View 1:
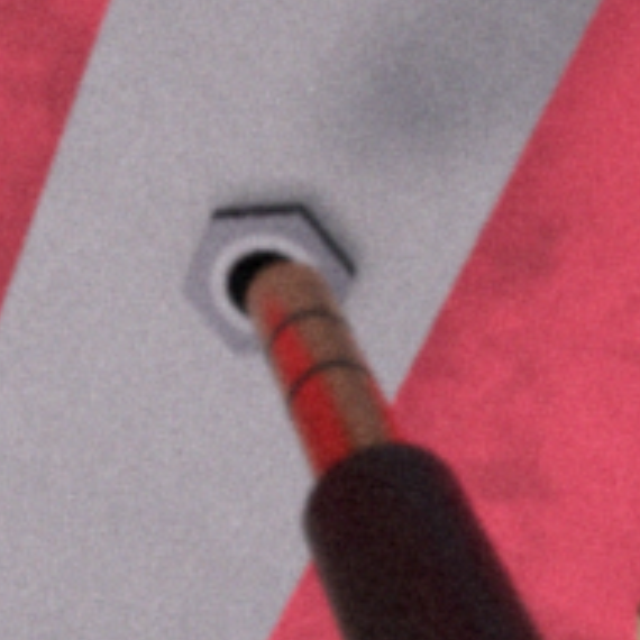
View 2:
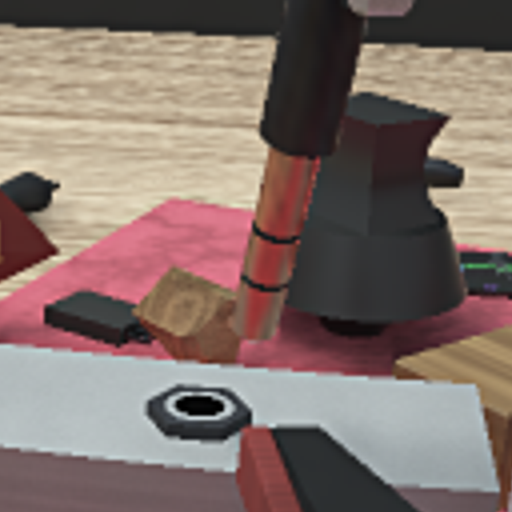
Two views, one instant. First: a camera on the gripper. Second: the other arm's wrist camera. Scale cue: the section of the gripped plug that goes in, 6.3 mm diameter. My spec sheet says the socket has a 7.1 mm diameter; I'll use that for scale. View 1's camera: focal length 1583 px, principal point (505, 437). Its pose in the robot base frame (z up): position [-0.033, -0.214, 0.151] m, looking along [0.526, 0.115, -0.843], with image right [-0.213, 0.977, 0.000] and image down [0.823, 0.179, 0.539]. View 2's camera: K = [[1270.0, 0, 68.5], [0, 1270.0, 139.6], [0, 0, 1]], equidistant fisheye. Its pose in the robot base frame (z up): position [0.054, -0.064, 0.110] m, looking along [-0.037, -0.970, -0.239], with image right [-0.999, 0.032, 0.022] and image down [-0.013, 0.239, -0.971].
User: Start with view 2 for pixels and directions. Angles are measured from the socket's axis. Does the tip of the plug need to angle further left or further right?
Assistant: Further right
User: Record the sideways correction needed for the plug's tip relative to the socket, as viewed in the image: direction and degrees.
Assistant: Right, 7.4°
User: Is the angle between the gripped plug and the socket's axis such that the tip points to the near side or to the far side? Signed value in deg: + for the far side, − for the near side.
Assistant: 15.9
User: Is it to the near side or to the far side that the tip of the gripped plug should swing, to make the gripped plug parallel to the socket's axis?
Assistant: near side
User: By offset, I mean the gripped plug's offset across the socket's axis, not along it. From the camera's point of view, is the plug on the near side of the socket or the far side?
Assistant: The near side.
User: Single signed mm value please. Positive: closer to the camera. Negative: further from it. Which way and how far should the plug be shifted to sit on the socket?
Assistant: -1
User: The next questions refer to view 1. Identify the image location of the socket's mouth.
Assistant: (267, 287)
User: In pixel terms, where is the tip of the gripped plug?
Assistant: (287, 295)
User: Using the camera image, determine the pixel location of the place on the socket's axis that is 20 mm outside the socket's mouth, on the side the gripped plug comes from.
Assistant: (232, 414)
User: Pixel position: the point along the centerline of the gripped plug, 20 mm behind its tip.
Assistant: (345, 428)
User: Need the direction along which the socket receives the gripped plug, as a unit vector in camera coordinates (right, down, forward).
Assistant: [0.00, -0.54, 0.84]
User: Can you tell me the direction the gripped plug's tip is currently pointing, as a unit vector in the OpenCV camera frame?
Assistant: [-0.30, -0.50, 0.81]
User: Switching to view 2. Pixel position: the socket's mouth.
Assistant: (199, 405)
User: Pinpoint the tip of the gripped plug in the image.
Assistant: (251, 331)
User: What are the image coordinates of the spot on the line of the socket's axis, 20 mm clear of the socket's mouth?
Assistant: (208, 269)
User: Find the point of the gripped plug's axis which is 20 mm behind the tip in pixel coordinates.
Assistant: (282, 206)
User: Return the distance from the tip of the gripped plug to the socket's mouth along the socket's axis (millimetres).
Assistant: 12
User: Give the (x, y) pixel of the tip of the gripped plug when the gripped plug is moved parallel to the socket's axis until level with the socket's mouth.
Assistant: (245, 412)
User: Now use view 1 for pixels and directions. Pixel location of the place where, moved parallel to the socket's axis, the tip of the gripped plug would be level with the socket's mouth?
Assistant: (304, 226)
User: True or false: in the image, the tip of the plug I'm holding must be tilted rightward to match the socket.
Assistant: True
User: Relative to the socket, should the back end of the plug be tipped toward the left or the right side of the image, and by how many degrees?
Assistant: Toward the left side, 16.4 degrees
